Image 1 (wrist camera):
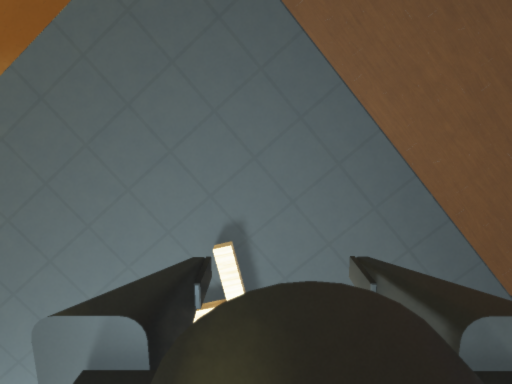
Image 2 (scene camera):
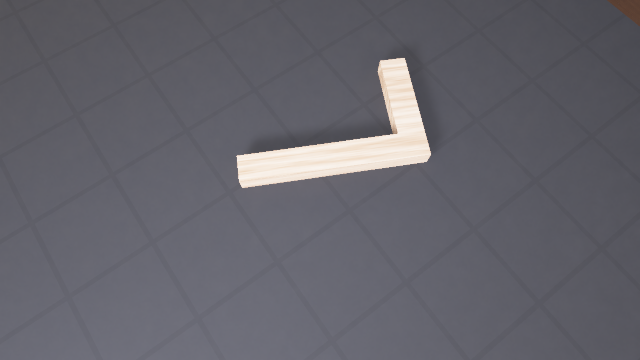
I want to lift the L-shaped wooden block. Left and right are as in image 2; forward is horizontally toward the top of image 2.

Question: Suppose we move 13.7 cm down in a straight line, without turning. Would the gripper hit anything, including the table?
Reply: No.
